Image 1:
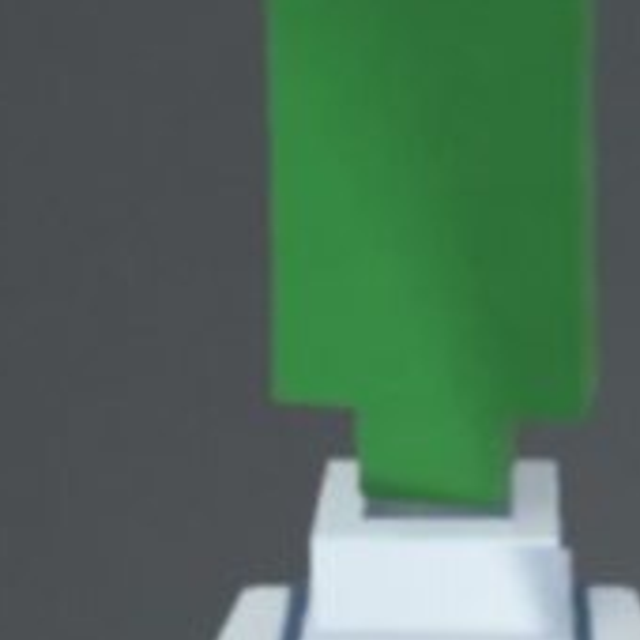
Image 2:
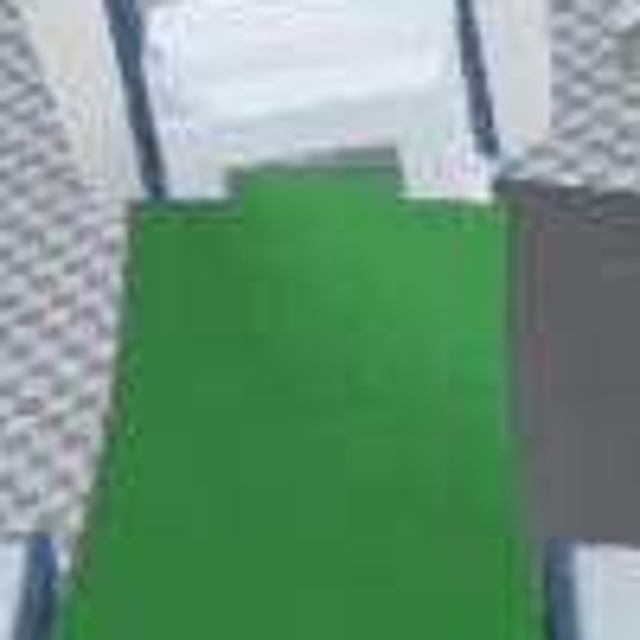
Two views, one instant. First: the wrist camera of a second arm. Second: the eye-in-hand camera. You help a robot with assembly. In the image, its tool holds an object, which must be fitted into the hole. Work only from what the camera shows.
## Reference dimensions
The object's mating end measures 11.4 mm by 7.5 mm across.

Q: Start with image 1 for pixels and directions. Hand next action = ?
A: Twist the object 10° anticlockwise, as seen from its tail end. Then push it straight in.
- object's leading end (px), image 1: (438, 485)
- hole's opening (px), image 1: (438, 497)
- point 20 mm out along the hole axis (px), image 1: (435, 257)
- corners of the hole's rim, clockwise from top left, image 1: (370, 477), (510, 478), (510, 519), (363, 518)
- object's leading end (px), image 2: (319, 217)
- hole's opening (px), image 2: (319, 211)
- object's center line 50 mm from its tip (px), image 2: (304, 545)
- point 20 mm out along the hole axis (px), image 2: (313, 322)
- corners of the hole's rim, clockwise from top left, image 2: (223, 171), (394, 143), (414, 252), (245, 279)
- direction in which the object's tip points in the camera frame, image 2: [-0.02, -0.47, 0.89]
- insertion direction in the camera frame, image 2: [-0.02, -0.46, 0.89]
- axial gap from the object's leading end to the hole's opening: 1.1 mm
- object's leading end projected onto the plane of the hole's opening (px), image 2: (319, 211)
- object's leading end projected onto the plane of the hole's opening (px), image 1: (438, 497)

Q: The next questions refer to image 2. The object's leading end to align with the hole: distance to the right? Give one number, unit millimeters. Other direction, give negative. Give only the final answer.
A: 0.0

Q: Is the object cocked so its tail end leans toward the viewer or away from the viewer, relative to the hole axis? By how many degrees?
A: 0°
